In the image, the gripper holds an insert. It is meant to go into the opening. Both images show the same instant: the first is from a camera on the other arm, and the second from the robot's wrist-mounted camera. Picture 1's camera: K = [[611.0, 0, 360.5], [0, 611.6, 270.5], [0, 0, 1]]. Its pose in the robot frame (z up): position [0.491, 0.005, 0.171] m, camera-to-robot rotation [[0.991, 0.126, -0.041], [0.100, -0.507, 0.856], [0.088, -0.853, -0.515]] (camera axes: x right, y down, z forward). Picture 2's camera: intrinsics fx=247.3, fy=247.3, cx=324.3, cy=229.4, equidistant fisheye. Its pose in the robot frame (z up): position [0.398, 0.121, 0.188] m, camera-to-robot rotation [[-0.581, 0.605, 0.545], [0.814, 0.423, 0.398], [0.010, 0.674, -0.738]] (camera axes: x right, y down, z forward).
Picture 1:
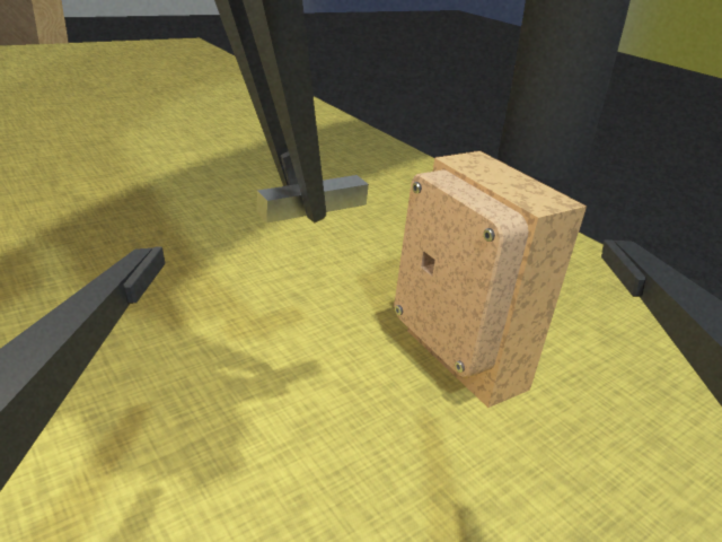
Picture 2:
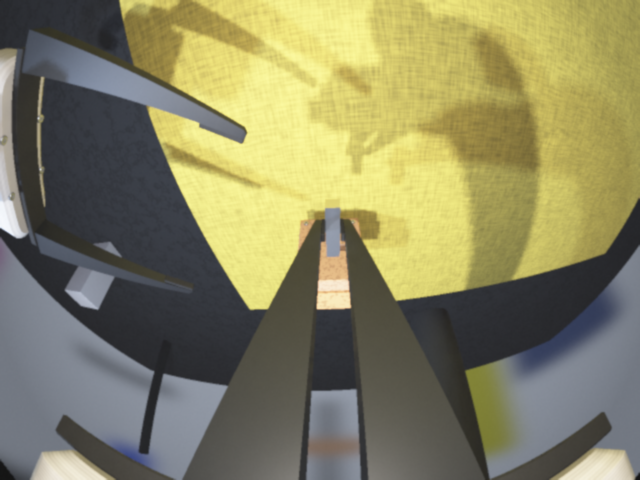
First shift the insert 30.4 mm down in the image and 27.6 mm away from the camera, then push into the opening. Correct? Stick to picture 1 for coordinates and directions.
Yes. It's already straight, so go ahead.
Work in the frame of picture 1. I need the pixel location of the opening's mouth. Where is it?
(427, 263)
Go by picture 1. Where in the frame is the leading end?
(361, 189)
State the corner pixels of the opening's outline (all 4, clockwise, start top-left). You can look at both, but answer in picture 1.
(423, 250), (435, 259), (432, 276), (420, 267)
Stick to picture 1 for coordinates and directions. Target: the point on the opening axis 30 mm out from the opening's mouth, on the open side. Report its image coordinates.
(363, 279)
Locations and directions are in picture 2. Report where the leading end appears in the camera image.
(333, 252)
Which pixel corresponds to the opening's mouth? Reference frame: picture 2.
(340, 247)
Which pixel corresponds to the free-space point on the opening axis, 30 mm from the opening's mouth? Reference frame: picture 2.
(340, 218)
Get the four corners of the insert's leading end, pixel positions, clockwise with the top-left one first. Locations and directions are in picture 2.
(326, 247), (339, 247), (339, 256), (326, 256)
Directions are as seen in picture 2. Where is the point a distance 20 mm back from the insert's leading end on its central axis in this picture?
(332, 225)
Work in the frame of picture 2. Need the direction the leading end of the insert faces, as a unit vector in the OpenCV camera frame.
[0.03, 0.74, 0.67]
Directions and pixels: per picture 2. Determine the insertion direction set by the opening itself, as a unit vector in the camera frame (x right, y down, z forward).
[0.03, 0.74, 0.67]
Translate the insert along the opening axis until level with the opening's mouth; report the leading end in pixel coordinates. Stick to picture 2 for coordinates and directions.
(333, 290)
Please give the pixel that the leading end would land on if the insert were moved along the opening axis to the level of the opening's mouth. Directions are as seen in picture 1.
(455, 174)
